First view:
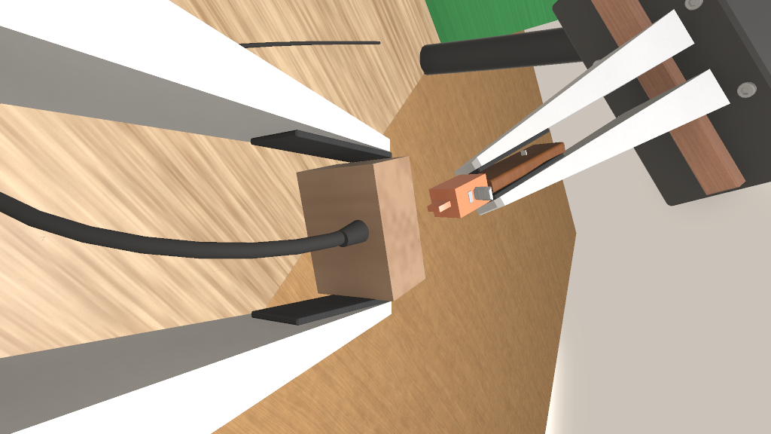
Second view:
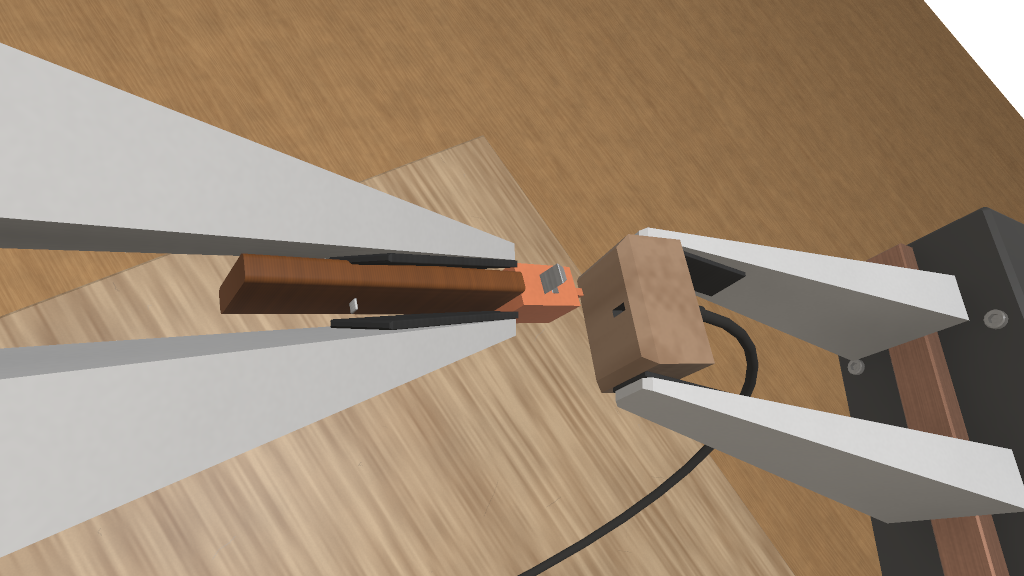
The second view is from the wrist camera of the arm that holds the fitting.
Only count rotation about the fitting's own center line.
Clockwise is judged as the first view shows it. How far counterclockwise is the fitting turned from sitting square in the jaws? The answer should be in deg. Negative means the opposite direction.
-22
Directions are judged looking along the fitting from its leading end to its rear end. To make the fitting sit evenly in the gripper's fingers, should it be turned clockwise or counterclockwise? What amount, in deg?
Counterclockwise, 22°
